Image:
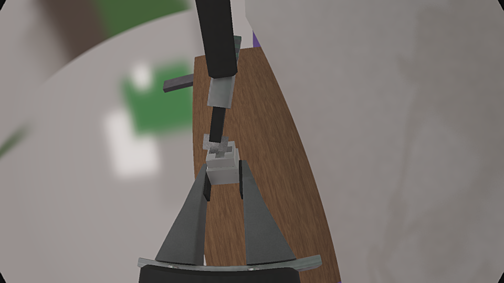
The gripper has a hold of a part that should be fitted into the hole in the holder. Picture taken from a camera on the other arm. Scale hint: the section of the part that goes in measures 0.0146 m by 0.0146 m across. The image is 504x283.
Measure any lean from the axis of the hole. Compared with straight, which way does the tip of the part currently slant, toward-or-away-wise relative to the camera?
Toward the camera
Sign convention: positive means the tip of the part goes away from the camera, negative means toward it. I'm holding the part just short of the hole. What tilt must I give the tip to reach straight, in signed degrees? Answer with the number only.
24
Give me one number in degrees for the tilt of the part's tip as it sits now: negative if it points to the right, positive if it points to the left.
+20°
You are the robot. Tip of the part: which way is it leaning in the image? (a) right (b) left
b
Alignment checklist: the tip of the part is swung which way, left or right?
left
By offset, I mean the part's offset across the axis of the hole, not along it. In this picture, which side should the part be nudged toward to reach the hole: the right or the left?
It should be nudged toward the right.
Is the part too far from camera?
No
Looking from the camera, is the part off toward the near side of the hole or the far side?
Near side
